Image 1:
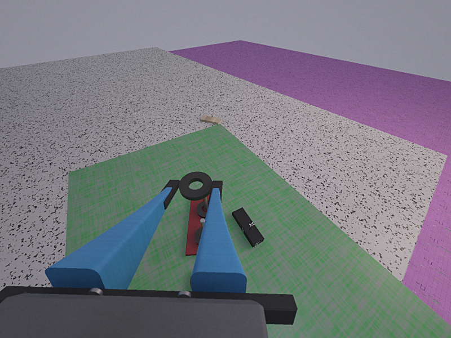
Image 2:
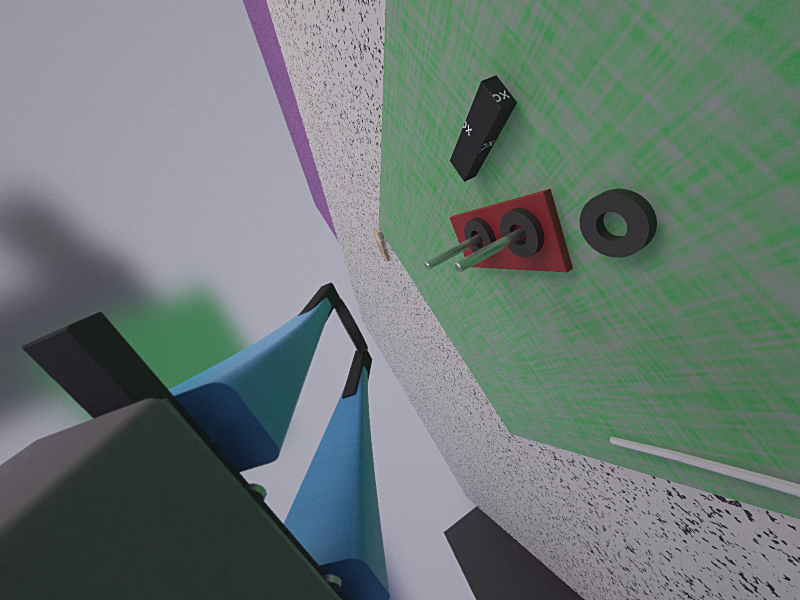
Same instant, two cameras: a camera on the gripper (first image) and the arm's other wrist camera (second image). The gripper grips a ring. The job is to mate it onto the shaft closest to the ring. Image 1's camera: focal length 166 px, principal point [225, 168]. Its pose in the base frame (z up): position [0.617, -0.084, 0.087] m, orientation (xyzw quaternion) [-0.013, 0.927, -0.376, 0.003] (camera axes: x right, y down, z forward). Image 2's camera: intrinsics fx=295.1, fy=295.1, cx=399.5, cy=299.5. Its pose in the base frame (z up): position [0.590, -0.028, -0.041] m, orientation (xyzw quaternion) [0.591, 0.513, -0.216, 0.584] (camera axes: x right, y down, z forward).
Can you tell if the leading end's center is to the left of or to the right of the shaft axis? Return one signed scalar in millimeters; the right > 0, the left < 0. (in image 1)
1
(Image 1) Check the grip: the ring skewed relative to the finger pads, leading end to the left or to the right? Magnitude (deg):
Can't tell exactly from this view: somewhere between 25 degrees left and 18 degrees right. A closer look or another angle would help.
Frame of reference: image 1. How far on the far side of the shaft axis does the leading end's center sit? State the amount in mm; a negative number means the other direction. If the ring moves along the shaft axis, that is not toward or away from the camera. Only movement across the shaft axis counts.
-1
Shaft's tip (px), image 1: [202, 220]
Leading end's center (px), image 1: [196, 187]
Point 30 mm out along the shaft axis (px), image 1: [200, 208]
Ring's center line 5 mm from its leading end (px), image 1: [195, 184]
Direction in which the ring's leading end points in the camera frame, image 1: [0.00, 0.70, 0.72]
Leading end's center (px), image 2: [354, 323]
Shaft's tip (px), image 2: [457, 268]
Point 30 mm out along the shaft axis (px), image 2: [417, 289]
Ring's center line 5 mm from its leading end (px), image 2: [346, 327]
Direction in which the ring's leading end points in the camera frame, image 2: [0.85, -0.47, 0.23]
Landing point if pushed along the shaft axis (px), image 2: [457, 267]
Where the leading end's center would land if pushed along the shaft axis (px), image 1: [202, 220]
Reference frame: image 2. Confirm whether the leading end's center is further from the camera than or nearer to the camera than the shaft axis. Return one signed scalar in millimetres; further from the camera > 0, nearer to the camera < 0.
-1
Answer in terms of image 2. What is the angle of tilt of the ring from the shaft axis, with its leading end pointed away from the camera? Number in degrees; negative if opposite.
0
